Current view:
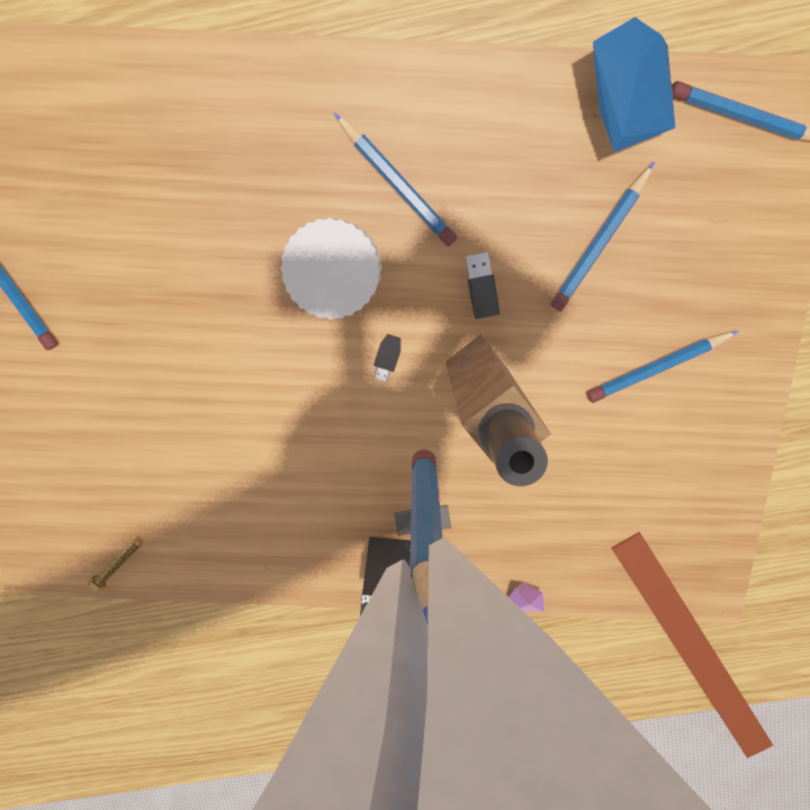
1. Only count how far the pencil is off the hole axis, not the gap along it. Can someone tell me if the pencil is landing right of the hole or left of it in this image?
It's landing left of it.

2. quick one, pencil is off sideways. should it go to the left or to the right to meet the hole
to the right

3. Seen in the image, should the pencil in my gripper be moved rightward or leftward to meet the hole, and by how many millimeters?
Rightward, 30.4 mm

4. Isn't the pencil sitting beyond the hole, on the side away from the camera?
No

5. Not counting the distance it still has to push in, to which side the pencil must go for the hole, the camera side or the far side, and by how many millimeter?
To the far side, 13.9 mm.

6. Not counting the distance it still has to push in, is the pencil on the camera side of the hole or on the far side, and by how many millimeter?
On the camera side, 13.9 mm.
